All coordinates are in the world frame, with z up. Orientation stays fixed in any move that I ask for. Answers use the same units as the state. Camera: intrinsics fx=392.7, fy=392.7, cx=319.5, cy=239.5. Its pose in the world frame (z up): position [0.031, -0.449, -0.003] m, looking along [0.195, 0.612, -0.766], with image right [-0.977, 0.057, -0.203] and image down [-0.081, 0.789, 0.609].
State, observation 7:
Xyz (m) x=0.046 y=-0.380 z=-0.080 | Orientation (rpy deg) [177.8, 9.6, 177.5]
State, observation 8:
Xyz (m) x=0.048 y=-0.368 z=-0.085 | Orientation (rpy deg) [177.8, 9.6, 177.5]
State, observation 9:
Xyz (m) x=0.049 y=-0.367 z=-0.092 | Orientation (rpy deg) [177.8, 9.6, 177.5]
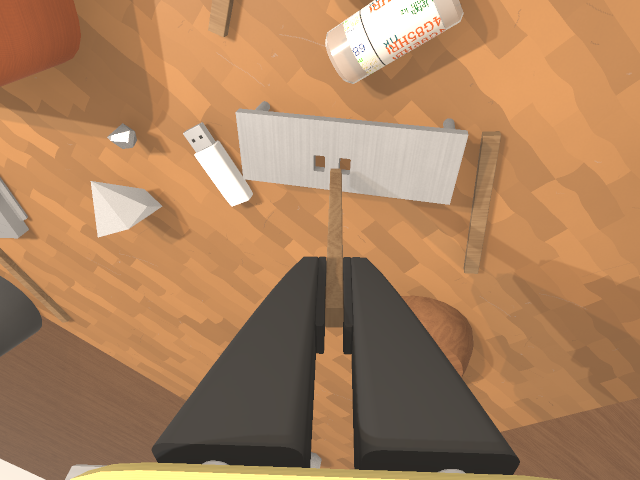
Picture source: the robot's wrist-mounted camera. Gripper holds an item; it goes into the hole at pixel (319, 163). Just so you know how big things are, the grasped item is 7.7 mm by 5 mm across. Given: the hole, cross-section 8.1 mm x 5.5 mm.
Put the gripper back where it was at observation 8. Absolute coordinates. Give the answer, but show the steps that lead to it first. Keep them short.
Now at x=0.049 y=-0.367 z=-0.092
Move by x=-0.001 y=-0.001 z=0.007
x: 0.049 - 0.001 = 0.048
y: -0.367 - 0.001 = -0.368
z: -0.092 + 0.007 = -0.085
=> x=0.048 y=-0.368 z=-0.085
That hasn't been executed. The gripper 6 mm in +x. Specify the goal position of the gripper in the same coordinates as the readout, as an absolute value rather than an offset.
x=0.055 y=-0.367 z=-0.092
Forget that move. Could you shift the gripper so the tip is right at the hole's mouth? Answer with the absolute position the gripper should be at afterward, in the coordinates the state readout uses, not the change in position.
x=0.058 y=-0.368 z=-0.100
